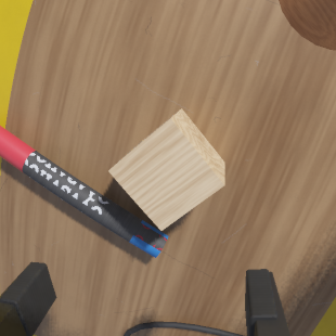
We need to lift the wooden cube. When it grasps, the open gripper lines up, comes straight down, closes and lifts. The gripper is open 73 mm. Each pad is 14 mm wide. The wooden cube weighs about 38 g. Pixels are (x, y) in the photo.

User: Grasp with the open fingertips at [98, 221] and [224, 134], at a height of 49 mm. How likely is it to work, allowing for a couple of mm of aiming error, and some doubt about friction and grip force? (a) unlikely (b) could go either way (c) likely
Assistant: a
